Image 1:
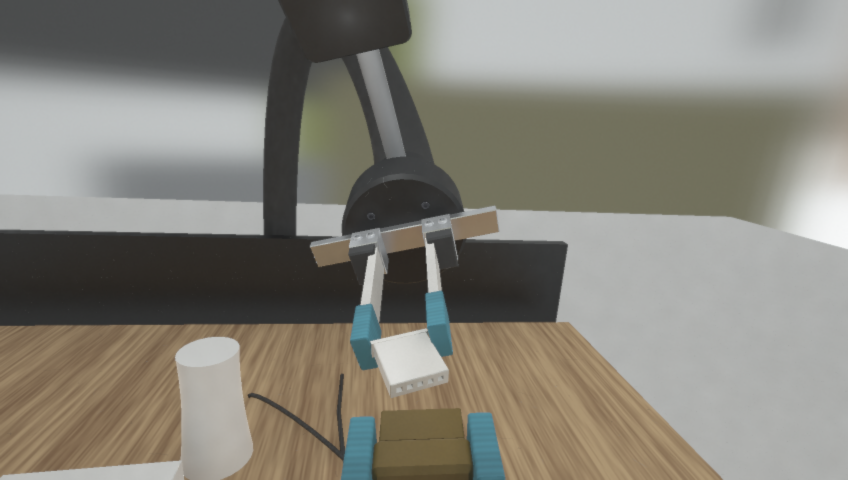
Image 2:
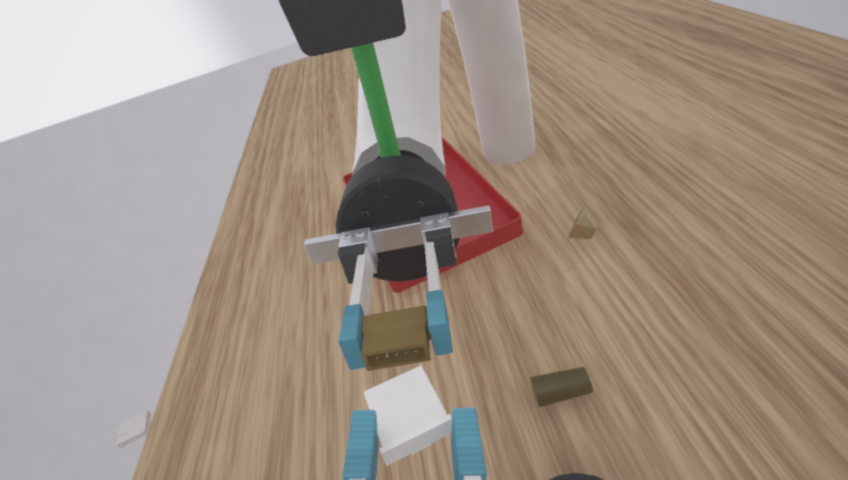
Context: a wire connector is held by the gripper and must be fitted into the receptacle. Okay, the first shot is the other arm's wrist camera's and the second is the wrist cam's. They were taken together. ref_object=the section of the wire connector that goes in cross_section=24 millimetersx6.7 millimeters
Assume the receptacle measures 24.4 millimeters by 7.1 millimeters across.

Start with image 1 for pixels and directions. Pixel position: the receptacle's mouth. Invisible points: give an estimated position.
(421, 420)
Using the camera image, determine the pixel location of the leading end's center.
(420, 384)
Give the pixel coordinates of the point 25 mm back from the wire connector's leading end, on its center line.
(400, 344)
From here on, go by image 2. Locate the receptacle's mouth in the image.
(396, 357)
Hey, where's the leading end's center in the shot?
(394, 383)
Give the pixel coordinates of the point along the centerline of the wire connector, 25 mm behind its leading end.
(417, 436)
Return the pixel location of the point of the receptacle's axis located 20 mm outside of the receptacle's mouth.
(395, 397)
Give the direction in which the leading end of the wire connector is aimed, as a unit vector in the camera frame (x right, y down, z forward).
[-0.36, -0.43, 0.83]
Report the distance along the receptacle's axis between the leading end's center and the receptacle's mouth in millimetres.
15 mm
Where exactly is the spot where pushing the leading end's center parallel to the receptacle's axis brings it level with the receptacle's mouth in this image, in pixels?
(395, 354)
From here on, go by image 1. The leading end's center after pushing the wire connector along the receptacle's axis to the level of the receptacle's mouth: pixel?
(421, 416)
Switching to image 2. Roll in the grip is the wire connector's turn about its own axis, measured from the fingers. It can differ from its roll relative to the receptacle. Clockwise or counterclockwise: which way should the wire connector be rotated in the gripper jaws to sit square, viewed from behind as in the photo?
Clockwise
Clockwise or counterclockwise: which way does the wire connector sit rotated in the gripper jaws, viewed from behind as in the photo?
Counterclockwise
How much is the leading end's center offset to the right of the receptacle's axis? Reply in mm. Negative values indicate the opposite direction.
0
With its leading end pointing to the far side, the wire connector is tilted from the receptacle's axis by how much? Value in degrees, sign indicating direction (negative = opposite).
+4
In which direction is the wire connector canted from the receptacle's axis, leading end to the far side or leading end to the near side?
far side
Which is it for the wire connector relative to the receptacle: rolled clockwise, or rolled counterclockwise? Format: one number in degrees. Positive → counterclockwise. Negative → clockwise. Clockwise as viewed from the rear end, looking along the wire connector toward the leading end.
+1
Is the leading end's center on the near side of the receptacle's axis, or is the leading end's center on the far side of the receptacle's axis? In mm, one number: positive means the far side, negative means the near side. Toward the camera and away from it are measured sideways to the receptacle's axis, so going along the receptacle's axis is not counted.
-2
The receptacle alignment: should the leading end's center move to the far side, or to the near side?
far side
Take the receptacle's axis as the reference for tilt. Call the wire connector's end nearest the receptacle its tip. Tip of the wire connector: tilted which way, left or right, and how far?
19° to the left
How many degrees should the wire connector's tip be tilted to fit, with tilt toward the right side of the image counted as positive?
19°
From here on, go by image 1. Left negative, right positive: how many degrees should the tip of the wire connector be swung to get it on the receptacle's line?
-19°
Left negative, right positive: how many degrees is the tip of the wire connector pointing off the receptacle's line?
19°
